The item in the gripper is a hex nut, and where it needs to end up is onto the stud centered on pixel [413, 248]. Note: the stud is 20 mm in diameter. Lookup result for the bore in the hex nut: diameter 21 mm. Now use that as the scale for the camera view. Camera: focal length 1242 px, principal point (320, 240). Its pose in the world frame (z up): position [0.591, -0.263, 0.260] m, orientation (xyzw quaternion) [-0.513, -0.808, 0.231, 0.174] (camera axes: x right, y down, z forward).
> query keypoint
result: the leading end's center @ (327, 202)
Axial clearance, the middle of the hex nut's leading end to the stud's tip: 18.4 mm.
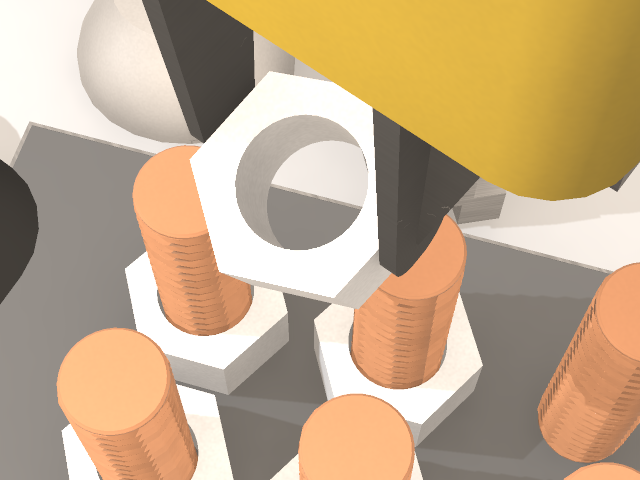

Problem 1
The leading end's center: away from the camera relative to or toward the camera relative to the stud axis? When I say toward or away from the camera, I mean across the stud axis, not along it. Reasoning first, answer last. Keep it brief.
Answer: Leading end at (327, 202), stud at (413, 248)
Gap along the axis ≈ 18.4 mm
Pushed straight on, it lands at (326, 250)
Its miss has a component of 9.6 px toward the camera
Scale that way ≈ 5.08 px/mm
Offset = 9.6 / 5.08 = 1.9 mm
Answer: Toward
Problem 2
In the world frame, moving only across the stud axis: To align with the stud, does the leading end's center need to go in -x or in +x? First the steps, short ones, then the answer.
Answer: Move right ≈ 15.3 mm, along [-0.32, 0.95, 0.03]
Move away from the camera ≈ 1.9 mm, along [-0.94, -0.32, 0.14]
x: 15.3 × -0.32 + 1.9 × -0.94 = -6.7 mm
Answer: -x
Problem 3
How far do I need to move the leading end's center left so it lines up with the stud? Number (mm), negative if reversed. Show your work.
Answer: Leading end at (327, 202), stud at (413, 248)
Gap along the axis ≈ 18.4 mm
Pushed straight on, it lands at (326, 250)
Its miss has a component of 85.9 px left
Scale that way ≈ 5.62 px/mm
Offset = 85.9 / 5.62 = 15.3 mm
Answer: -15.3
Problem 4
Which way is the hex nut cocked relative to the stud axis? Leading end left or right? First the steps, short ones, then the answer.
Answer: Leading end at (327, 202)
10 mm back along its center line: (312, 190)
If it were straight, that would be at (328, 173)
The difference has a component of 14.0 px left
At about 6.36 px/mm, that's 14.0 / 6.36 = 2.2 mm
Its rear end leans asin(2.2 / 10) = 13° that way, so its leading end points right
Answer: Right
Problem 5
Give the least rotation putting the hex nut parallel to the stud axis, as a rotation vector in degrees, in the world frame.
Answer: [-7, -21, 1]
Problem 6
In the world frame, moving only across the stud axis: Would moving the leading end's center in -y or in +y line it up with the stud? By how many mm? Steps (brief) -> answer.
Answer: Move right ≈ 15.3 mm, along [-0.32, 0.95, 0.03]
Move away from the camera ≈ 1.9 mm, along [-0.94, -0.32, 0.14]
y: 15.3 × 0.95 + 1.9 × -0.32 = 13.9 mm
Answer: 13.9 mm +y
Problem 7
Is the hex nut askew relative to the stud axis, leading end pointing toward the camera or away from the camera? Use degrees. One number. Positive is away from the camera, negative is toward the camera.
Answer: 18
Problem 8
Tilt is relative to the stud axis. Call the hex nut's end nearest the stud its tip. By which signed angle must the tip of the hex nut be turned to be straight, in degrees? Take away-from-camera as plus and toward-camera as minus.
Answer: -18°
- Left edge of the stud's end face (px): (362, 243)
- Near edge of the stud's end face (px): (409, 295)
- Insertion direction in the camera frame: [0.00, 0.43, 0.90]
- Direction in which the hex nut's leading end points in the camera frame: [0.25, 0.16, 0.96]
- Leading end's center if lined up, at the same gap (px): (421, 201)
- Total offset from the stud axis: 15.4 mm
